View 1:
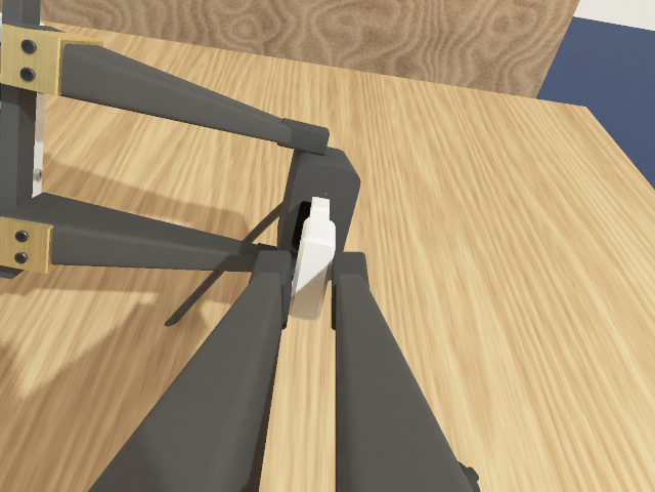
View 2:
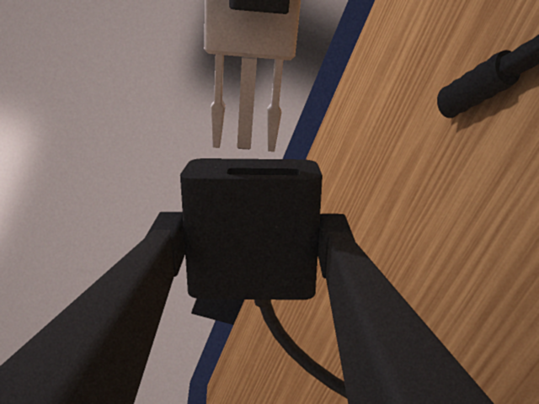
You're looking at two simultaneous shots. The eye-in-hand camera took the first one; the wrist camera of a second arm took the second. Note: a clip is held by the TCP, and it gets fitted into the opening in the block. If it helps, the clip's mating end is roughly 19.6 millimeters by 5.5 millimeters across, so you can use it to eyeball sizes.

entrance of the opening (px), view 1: (304, 231)
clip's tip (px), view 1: (316, 223)
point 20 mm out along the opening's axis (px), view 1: (306, 253)
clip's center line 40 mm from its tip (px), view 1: (310, 281)
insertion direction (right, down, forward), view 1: [-0.07, -0.36, 0.93]
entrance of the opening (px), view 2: (263, 171)
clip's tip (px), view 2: (244, 146)
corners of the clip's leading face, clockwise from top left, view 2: (214, 141), (273, 146), (274, 151), (212, 147)
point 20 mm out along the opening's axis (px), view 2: (263, 101)
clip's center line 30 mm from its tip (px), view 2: (250, 35)
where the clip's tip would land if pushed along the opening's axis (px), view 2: (244, 169)
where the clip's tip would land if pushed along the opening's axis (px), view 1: (314, 217)

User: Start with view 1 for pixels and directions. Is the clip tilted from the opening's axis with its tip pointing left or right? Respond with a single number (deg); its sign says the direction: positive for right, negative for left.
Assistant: 6

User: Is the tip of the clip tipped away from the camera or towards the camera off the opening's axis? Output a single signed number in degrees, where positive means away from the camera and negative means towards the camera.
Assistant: -2

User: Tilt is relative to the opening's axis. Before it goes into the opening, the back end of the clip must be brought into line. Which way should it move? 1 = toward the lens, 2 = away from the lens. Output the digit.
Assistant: 1

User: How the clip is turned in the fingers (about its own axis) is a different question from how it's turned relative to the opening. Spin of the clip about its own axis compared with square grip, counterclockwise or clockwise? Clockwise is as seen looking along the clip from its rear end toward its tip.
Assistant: clockwise

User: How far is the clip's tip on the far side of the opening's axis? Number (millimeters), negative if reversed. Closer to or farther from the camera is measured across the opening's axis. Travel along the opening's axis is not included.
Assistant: -4.5

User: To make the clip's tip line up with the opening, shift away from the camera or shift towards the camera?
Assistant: away

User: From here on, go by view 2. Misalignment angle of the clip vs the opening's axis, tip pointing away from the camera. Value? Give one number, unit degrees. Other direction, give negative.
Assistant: 5

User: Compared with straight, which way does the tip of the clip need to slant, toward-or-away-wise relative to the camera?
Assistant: Toward the camera
